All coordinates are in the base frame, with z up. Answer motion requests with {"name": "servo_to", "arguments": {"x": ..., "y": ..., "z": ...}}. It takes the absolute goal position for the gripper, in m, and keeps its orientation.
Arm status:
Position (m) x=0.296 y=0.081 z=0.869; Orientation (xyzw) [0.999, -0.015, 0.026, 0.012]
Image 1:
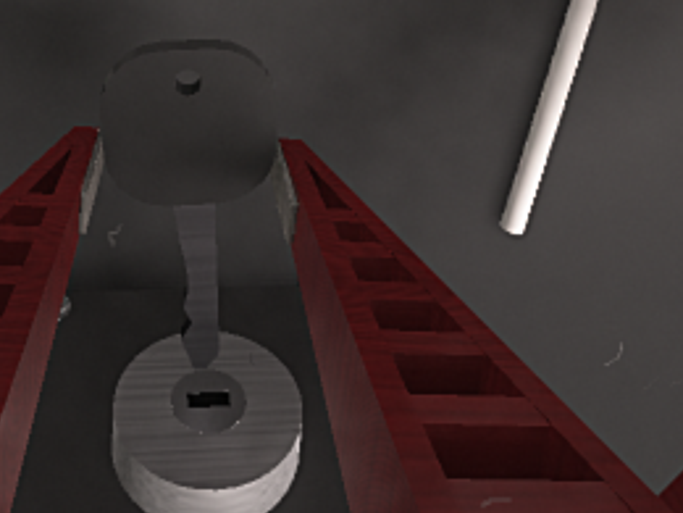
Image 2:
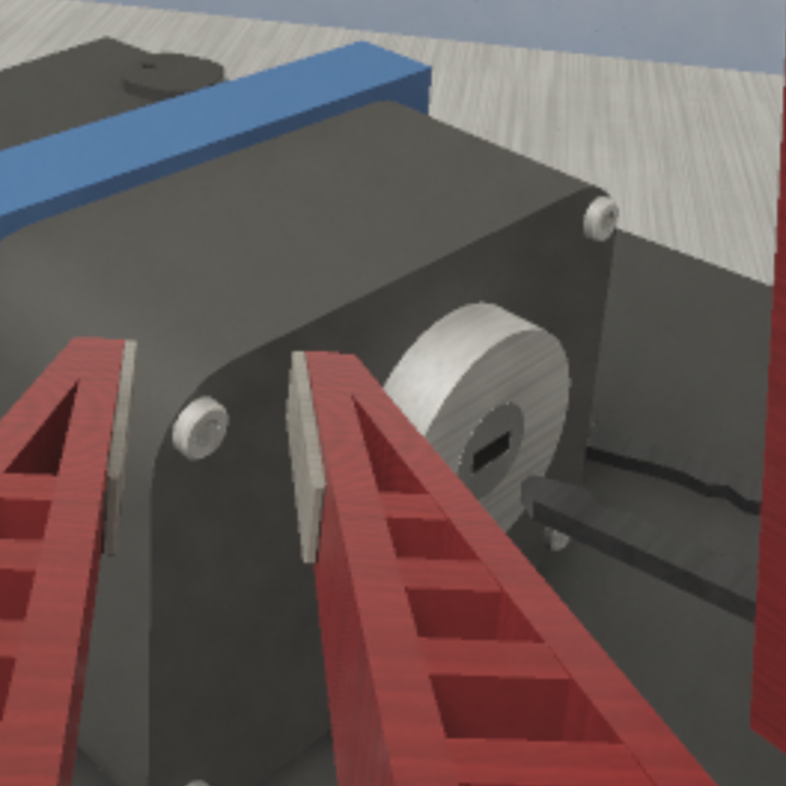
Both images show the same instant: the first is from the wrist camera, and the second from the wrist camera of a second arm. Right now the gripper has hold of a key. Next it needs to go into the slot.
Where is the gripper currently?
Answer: x=0.296 y=0.081 z=0.869
